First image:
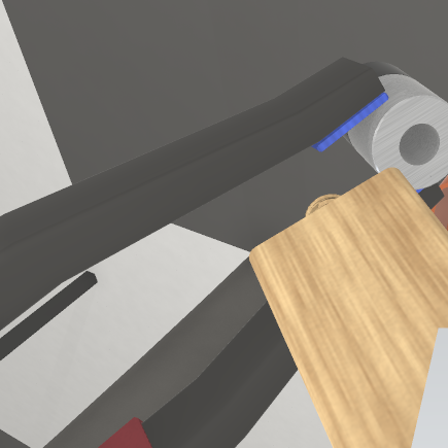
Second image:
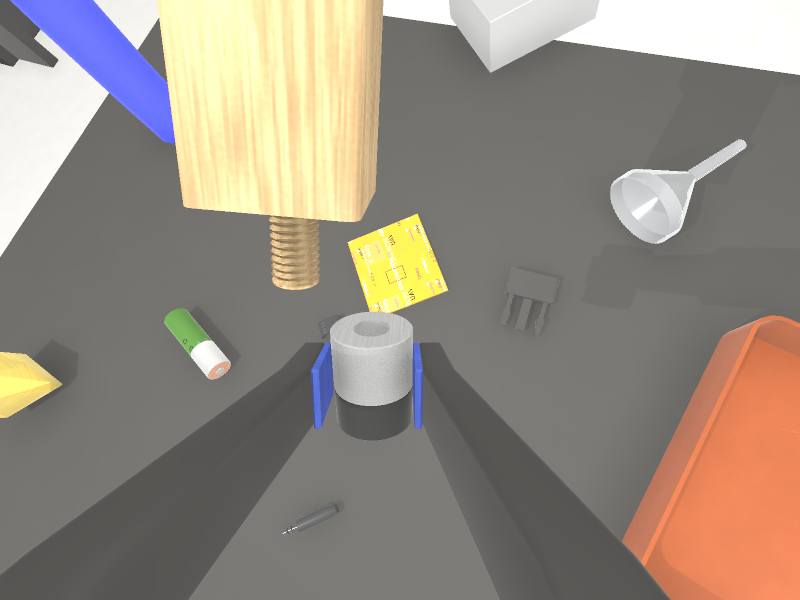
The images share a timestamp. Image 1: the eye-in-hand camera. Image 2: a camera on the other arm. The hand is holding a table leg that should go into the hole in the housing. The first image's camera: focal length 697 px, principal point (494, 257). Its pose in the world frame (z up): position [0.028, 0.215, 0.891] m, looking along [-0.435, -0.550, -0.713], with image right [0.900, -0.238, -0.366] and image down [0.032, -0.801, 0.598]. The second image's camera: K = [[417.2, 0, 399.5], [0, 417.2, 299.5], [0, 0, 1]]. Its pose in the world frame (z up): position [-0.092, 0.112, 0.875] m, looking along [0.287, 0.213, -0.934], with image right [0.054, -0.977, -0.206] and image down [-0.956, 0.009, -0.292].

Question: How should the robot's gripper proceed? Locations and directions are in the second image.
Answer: Tilt the table leg's back end 4° left and 3° away from the camera, pivoting on its tip. Shift the table leg 17.8 mm right and 25.6 mm away from the camera. Then push it straight in.
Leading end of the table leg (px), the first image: (328, 214)
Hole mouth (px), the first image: (419, 144)
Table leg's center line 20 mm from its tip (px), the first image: (362, 269)
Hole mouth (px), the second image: (371, 328)
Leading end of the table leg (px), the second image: (296, 281)
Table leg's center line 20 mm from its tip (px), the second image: (293, 186)
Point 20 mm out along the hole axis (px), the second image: (369, 264)
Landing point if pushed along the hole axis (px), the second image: (307, 381)
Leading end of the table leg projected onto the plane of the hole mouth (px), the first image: (294, 167)
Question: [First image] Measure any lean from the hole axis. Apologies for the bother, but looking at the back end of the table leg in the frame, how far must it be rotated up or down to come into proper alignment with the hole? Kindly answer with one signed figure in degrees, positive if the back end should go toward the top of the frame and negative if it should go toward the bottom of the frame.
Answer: +6°
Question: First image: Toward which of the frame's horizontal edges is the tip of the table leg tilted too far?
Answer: Toward the top edge
